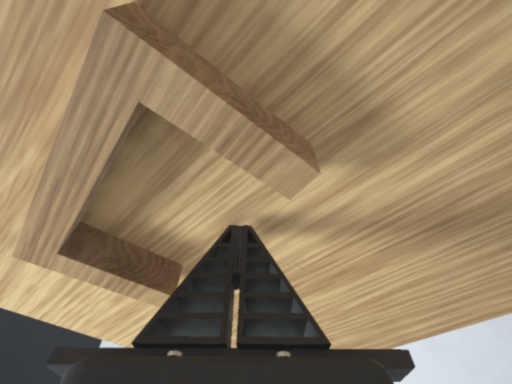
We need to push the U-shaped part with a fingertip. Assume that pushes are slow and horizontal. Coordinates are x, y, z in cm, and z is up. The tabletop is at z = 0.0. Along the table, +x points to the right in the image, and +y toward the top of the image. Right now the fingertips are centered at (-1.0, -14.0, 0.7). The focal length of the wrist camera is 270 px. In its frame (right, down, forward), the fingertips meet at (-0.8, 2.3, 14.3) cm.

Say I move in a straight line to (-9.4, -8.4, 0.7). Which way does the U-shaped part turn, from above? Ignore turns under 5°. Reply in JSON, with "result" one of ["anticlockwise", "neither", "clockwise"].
{"result": "neither"}

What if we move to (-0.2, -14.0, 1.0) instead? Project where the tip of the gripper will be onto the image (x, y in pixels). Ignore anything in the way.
(256, 239)
